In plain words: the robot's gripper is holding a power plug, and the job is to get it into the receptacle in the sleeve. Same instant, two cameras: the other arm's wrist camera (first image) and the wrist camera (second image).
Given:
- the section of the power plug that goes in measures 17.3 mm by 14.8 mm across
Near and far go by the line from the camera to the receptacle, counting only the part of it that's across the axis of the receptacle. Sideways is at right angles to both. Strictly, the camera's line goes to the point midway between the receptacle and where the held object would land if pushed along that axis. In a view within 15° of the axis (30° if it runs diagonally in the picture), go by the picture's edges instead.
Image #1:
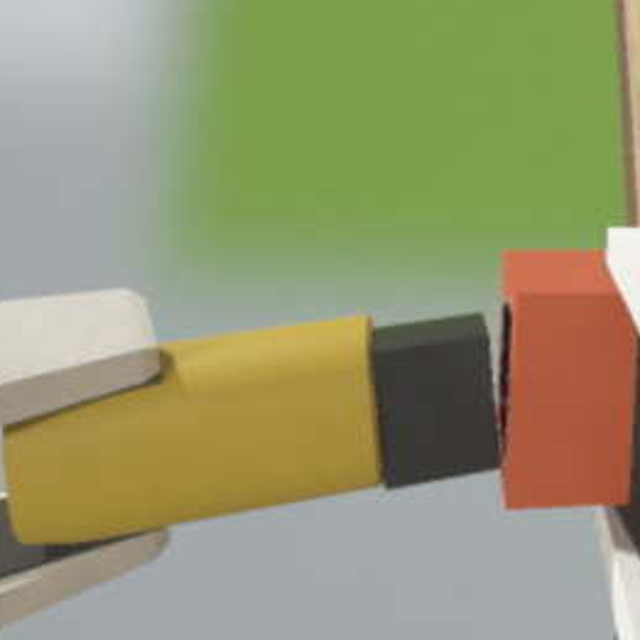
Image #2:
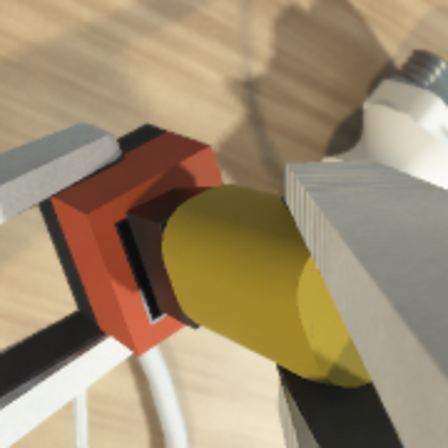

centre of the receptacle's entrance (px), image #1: (504, 369)
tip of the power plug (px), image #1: (489, 379)
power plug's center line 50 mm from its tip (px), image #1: (58, 450)
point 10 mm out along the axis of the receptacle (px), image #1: (425, 371)
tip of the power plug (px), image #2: (182, 240)
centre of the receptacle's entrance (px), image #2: (175, 248)
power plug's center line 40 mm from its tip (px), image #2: (306, 285)
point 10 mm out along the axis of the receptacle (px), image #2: (206, 264)
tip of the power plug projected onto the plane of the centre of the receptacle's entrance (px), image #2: (177, 237)
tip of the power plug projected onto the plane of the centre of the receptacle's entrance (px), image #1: (503, 379)
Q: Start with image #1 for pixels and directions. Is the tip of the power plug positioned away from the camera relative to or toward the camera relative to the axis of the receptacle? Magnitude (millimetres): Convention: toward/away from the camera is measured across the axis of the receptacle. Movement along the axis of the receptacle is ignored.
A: away, 1 mm
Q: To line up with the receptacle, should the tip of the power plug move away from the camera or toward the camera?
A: toward
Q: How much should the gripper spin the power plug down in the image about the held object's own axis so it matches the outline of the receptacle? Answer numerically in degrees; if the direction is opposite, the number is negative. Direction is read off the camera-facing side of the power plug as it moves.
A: -3
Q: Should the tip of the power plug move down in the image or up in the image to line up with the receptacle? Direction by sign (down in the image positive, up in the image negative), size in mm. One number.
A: -1
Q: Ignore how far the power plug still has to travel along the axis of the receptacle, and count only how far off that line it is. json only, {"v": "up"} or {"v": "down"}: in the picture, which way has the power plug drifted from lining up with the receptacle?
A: {"v": "down"}
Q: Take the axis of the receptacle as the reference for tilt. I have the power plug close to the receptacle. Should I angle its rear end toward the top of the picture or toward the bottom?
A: Top
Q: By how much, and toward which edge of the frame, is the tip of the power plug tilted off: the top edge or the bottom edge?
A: 8° toward the top edge
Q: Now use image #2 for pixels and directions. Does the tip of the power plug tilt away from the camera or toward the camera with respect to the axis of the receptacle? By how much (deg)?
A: away, 7 degrees
